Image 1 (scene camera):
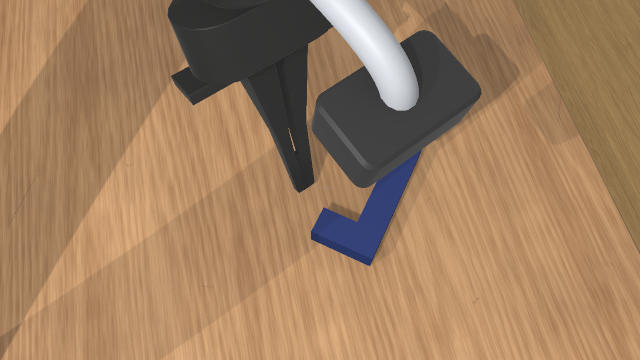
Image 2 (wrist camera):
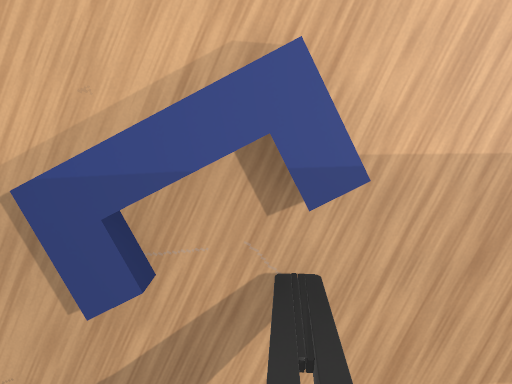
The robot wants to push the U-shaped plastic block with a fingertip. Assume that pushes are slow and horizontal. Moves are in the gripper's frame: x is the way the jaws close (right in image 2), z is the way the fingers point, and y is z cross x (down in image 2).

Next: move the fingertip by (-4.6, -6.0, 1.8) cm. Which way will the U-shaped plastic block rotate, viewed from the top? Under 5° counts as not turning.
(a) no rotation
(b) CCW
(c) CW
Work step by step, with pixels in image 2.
The push goes from (297, 279) to (128, 40).
In image 2, it goes mostly up.
The center of mass is at (185, 168).
The push's line passes right of the center of mass.
Pushing up, right of the center of mass, turns it counterclockwise.
Answer: b
